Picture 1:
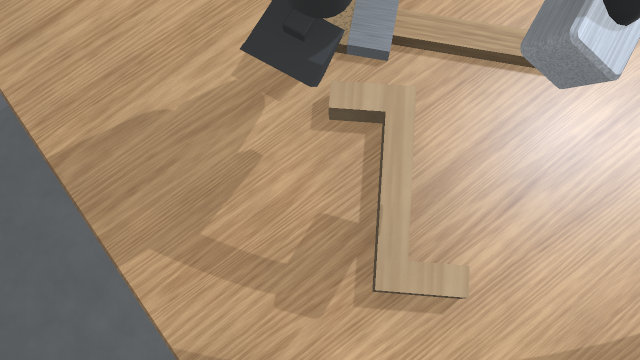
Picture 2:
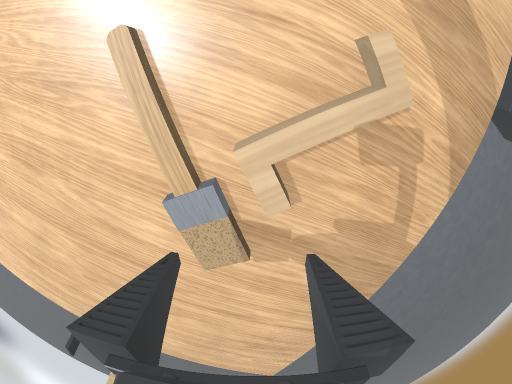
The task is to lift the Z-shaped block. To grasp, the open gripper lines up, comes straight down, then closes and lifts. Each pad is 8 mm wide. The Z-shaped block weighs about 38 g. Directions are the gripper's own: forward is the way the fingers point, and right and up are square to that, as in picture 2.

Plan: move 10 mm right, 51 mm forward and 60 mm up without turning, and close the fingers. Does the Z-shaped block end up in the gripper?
No.

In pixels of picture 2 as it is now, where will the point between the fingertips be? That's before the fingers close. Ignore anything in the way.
[260, 120]

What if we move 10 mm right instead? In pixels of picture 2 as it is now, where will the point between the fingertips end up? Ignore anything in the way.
[261, 260]

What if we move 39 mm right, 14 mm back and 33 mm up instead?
[335, 222]

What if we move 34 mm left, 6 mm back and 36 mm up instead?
[158, 204]

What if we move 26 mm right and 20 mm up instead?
[296, 227]

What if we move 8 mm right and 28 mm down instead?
[258, 294]

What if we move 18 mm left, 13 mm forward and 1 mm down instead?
[211, 244]

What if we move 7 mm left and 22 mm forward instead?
[232, 234]
